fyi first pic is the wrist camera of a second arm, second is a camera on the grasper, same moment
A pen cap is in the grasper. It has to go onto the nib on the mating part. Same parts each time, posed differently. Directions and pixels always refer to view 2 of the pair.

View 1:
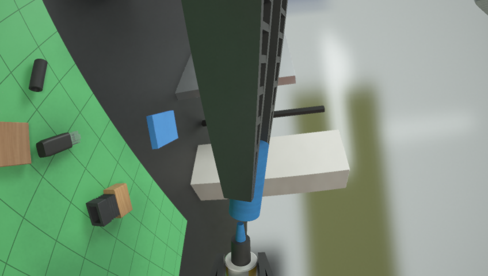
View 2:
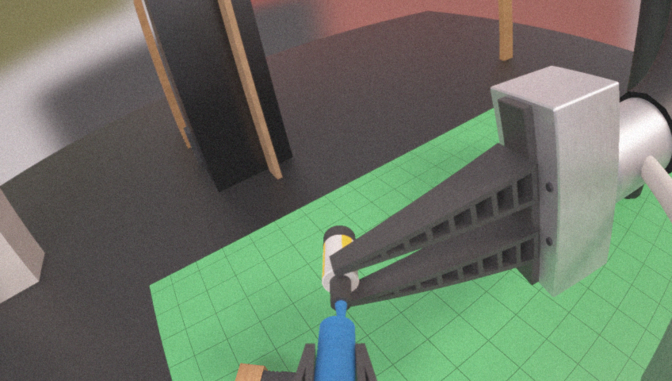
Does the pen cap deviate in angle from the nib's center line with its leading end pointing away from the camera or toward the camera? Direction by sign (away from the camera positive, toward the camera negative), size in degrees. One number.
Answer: 5

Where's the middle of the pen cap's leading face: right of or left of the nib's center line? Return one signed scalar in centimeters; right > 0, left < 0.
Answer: -0.18

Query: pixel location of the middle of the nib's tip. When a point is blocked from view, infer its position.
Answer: (341, 320)

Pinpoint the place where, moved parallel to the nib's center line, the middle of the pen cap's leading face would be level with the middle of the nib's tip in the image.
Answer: (337, 318)

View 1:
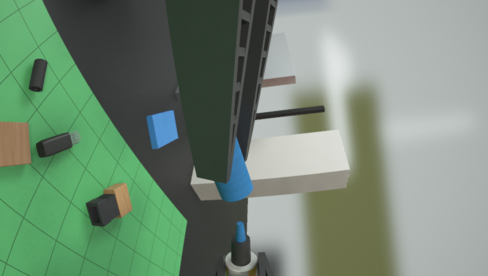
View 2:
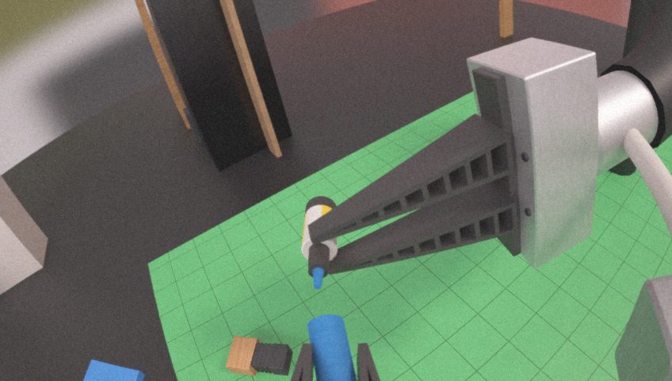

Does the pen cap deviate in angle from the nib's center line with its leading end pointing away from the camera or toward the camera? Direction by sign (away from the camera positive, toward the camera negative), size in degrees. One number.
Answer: -13

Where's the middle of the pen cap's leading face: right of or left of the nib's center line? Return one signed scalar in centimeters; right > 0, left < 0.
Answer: 0.39

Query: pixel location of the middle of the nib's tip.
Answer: (317, 287)

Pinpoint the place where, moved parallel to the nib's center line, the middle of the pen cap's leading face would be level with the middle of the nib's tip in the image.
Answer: (326, 286)
